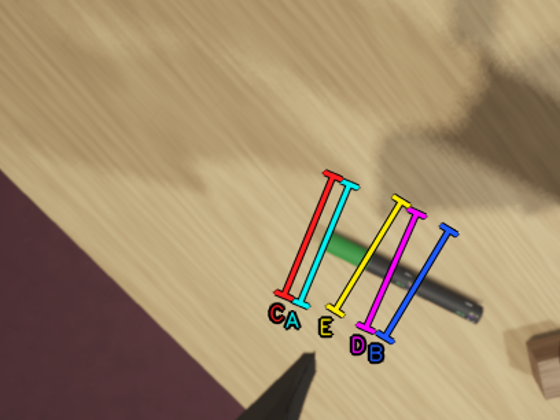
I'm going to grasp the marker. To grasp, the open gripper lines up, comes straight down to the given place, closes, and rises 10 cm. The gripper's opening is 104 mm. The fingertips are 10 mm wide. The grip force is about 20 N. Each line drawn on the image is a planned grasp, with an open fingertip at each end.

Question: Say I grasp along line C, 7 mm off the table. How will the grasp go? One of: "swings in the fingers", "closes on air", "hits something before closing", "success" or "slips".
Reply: closes on air
